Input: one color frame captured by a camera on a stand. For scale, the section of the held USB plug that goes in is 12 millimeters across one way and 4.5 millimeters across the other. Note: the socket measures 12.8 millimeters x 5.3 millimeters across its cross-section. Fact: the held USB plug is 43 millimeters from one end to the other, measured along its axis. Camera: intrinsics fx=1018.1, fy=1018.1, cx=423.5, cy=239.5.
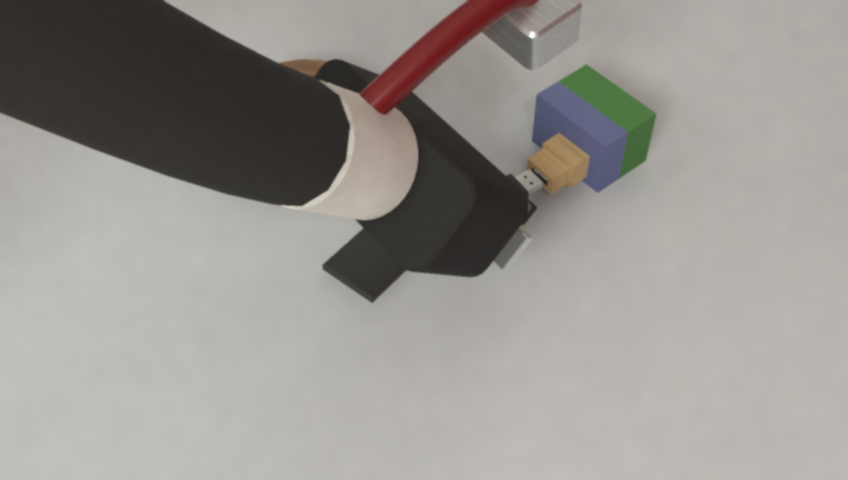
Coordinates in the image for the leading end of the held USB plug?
x=535, y=178
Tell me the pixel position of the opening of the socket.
x=539, y=176
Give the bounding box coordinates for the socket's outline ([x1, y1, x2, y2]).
[531, 166, 548, 186]
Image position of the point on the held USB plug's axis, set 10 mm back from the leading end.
x=521, y=185
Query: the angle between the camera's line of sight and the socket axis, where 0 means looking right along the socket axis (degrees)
59.1°
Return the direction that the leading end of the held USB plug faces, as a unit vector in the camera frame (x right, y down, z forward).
[0.82, -0.44, 0.37]
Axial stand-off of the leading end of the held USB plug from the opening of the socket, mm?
2.6 mm
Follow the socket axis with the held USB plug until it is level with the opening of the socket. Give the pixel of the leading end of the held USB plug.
x=539, y=176
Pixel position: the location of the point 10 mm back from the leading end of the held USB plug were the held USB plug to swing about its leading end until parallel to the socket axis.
x=522, y=187
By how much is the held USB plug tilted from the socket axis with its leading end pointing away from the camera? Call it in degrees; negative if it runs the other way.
-1.5
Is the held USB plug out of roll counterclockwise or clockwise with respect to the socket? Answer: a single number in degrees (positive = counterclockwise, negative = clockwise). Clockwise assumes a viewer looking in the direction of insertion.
-4.0
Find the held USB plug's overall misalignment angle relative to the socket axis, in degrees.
4.6°
